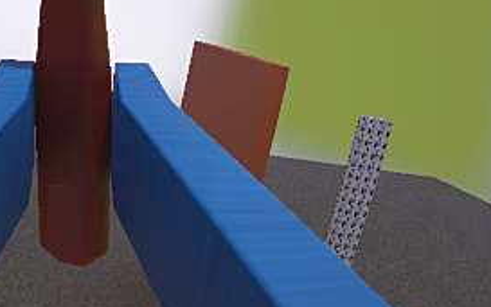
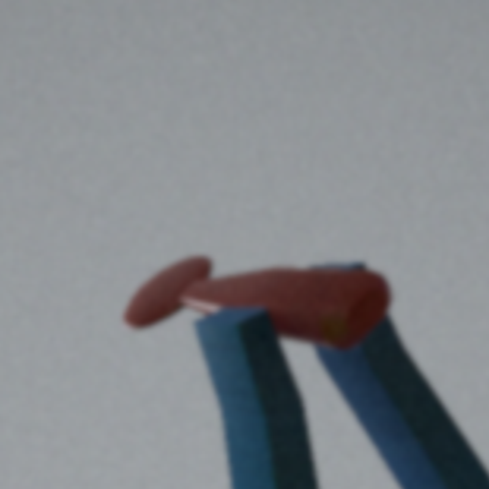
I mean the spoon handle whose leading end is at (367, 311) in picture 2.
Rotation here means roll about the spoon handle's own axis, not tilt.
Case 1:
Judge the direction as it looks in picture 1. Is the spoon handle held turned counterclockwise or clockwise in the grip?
Clockwise

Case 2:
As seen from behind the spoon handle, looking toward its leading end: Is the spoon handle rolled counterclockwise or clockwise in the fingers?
Clockwise

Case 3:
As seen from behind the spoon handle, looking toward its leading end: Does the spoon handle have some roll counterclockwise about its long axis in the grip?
No
